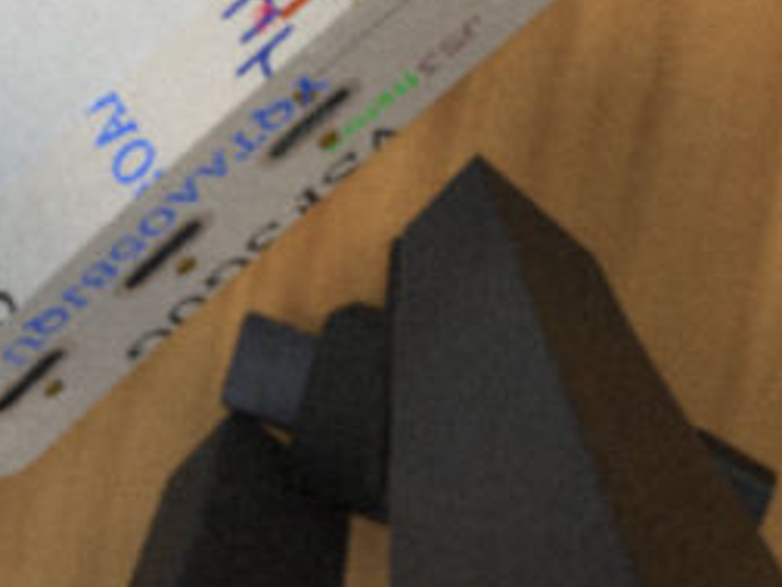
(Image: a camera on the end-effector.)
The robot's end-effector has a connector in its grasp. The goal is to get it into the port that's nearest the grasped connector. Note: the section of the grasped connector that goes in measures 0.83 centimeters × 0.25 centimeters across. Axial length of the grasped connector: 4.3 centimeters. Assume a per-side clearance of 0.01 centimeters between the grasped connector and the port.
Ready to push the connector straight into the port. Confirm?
No. Swing the connector's back end 31 degrees left, pivoting on its tip. Twist it 13 degrees clockwise, as seen from its back end. Then guide it straight in.
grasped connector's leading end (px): [234, 358]
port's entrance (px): [162, 254]
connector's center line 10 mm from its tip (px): [348, 403]
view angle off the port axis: 64 degrees
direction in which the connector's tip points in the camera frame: [-0.94, -0.34, 0.04]
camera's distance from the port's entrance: 12.0 cm
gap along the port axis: 11.0 mm
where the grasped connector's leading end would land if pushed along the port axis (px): [162, 255]
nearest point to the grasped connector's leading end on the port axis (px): [235, 357]
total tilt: 31 degrees
